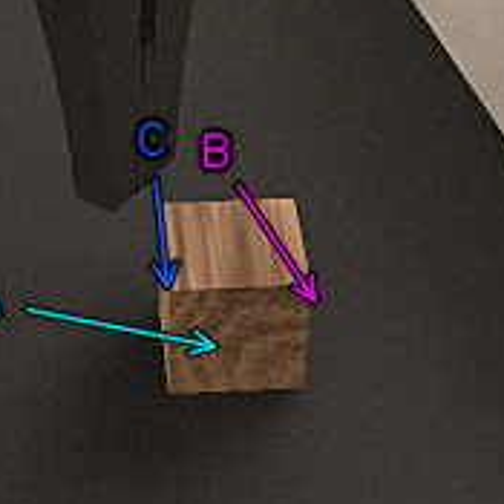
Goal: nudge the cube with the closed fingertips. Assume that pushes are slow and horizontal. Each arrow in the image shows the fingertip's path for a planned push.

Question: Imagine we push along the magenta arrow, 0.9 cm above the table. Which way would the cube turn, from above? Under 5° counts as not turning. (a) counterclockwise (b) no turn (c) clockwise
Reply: c
